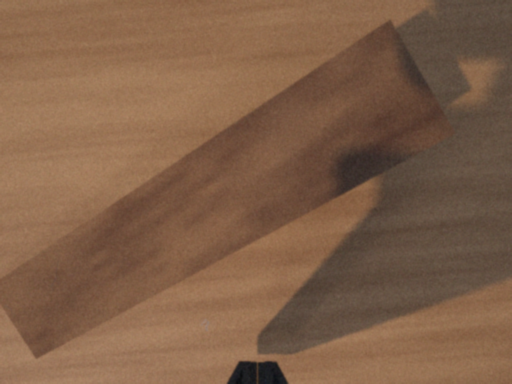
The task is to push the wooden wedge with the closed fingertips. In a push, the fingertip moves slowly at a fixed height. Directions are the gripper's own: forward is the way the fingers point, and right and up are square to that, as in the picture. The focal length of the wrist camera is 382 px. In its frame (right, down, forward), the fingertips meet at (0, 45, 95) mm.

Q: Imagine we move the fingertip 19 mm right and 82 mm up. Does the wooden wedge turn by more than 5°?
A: Yes

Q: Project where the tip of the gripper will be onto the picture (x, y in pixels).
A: (338, 35)

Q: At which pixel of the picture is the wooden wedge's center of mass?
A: (237, 187)

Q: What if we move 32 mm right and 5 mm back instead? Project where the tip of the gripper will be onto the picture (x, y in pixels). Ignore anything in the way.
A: (393, 382)
